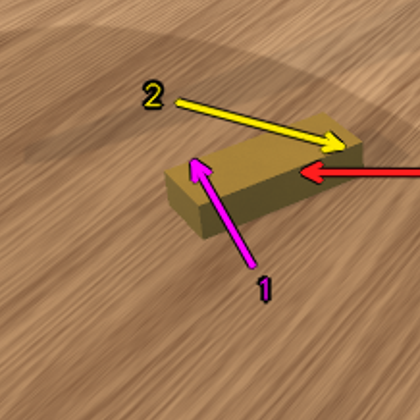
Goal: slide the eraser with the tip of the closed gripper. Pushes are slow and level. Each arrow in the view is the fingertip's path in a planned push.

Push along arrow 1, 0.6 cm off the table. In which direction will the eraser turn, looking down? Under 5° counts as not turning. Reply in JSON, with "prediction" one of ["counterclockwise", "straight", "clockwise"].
{"prediction": "clockwise"}
